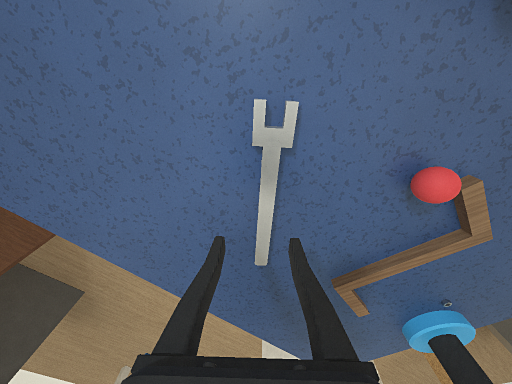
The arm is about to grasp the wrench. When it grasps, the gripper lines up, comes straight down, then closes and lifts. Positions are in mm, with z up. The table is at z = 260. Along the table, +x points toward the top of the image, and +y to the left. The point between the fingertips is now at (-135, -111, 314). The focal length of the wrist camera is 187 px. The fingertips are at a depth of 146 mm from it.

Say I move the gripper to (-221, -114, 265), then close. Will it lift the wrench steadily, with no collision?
No.

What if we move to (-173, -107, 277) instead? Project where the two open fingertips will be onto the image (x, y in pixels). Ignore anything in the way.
(229, 244) and (277, 245)

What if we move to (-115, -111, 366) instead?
(204, 293) and (306, 296)

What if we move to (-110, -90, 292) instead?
(202, 202) and (262, 203)

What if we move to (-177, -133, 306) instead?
(254, 271) and (307, 272)
